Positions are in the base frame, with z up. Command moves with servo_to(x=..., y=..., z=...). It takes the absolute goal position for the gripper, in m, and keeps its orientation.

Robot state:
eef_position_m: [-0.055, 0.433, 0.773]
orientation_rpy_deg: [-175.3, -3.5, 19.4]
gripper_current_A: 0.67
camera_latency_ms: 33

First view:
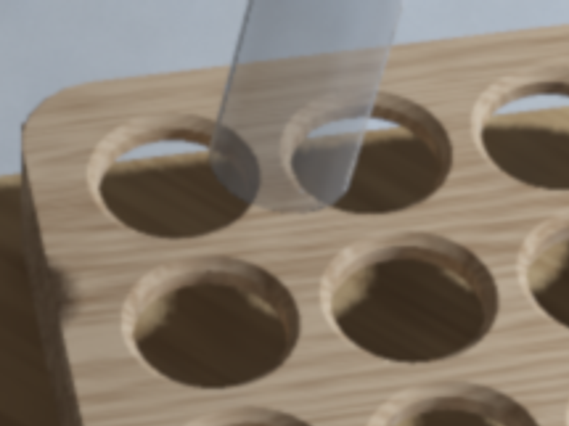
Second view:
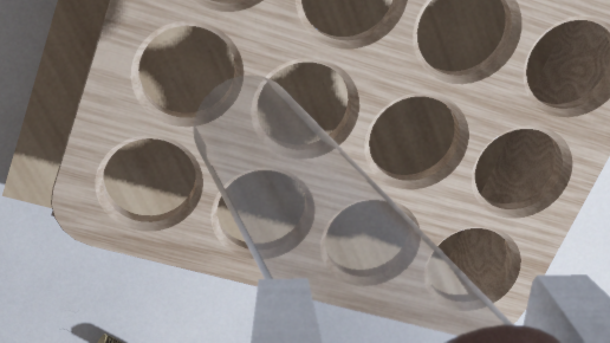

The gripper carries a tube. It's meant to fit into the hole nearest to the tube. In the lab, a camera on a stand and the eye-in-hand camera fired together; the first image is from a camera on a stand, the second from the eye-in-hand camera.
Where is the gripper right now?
[-0.055, 0.433, 0.773]
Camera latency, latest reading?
33 ms
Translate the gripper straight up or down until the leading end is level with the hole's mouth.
servo_to(x=-0.055, y=0.433, z=0.740)
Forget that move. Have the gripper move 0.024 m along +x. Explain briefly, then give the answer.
Now at [-0.055, 0.433, 0.773]
Move by [0.024, 0.000, 0.000]
x: -0.055 + 0.024 = -0.031
y: 0.433 + 0.000 = 0.433
z: 0.773 + 0.000 = 0.773
So: servo_to(x=-0.031, y=0.433, z=0.773)
